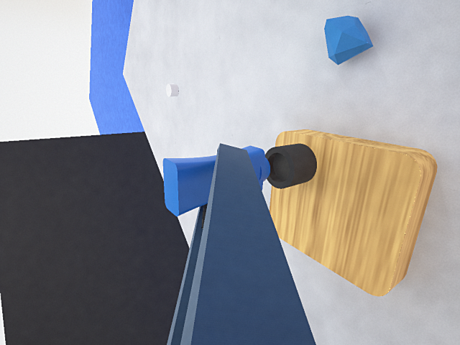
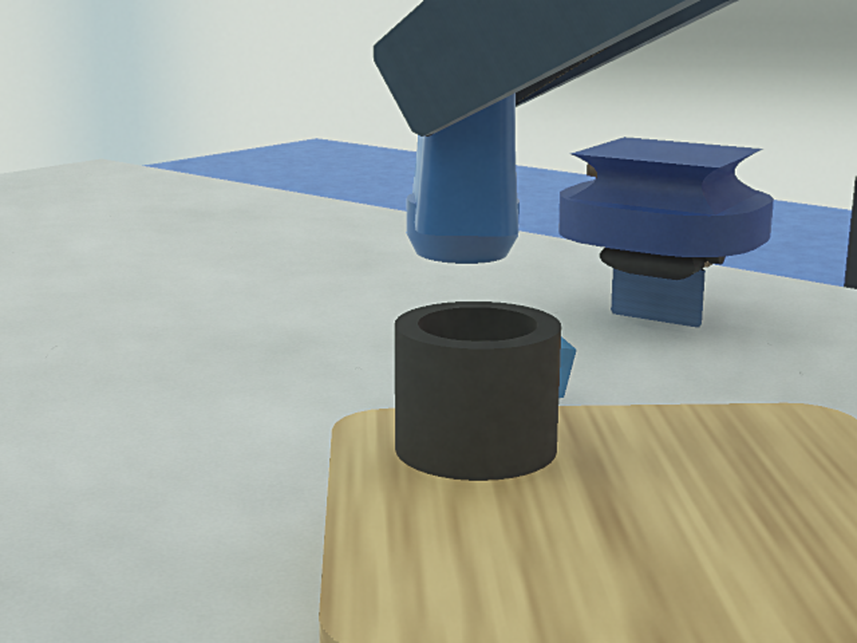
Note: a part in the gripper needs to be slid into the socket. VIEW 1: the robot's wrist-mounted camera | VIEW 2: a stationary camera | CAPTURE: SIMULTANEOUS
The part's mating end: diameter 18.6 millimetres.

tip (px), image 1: [261, 167]
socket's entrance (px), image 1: [277, 167]
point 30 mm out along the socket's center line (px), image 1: [242, 175]
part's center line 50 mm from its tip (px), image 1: [193, 182]
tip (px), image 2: [461, 252]
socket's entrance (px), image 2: [477, 323]
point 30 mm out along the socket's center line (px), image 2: [480, 145]
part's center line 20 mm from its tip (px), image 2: [465, 132]
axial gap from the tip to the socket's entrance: 0.012 m
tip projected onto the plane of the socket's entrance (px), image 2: [460, 321]
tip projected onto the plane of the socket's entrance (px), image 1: [274, 164]
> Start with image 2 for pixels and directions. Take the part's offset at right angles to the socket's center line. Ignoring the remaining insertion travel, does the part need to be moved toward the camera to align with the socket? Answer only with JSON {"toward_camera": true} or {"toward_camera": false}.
{"toward_camera": true}
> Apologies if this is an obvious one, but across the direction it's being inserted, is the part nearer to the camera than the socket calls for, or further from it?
further
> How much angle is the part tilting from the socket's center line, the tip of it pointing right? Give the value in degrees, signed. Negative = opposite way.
-1.2
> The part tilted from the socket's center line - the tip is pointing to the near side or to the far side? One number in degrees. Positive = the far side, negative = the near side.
0.3
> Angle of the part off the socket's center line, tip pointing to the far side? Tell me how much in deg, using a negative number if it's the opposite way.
0.3
